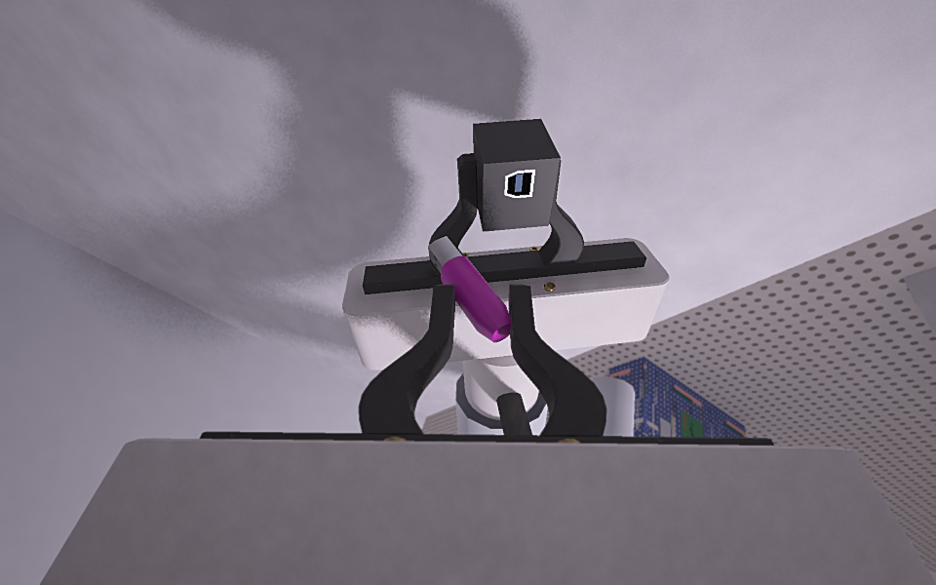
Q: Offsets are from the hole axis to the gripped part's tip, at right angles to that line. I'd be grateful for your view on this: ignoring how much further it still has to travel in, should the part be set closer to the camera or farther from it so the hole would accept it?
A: closer

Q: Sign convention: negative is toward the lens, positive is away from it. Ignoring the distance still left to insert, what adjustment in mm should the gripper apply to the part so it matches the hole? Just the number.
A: -14.5

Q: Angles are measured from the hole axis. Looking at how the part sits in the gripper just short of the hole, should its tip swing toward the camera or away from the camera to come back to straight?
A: Its tip should swing 6° away from the camera.

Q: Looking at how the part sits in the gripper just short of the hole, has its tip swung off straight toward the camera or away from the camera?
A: Its tip has swung 6° toward the camera.

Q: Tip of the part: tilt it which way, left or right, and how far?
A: 23° to the right

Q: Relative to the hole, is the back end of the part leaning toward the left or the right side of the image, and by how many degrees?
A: Toward the right side, 23 degrees

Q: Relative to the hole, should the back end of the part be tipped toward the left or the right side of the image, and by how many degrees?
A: Toward the left side, 23 degrees

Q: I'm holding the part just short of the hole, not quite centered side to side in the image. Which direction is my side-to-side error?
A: Leftward.

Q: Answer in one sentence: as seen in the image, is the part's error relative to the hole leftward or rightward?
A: Its error is leftward.
